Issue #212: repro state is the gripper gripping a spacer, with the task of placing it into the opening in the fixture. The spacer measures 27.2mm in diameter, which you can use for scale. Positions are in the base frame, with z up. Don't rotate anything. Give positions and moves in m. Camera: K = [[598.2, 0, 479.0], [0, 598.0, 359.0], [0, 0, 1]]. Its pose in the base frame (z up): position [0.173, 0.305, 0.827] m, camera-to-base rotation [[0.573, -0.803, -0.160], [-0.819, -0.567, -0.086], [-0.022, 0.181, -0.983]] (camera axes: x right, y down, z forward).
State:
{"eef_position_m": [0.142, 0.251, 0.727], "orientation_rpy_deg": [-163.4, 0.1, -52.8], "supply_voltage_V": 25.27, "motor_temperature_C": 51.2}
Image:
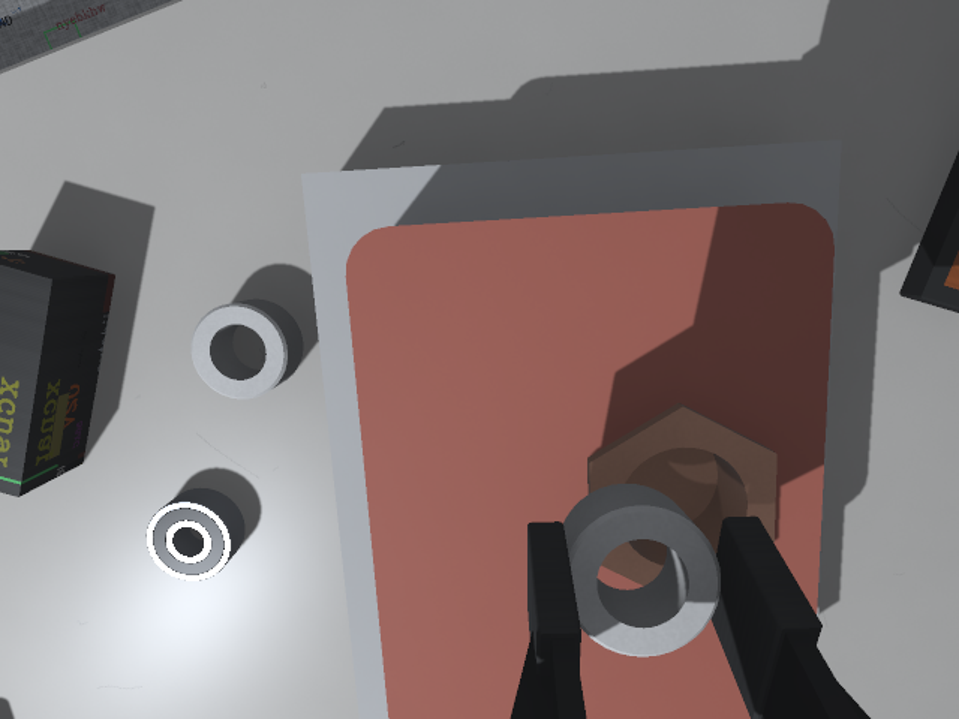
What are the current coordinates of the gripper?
[0.142, 0.251, 0.727]
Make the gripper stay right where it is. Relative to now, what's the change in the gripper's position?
[0.000, 0.000, 0.000]
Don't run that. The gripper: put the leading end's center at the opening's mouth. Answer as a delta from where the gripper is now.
[0.012, -0.009, -0.011]
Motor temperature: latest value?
51.2 C
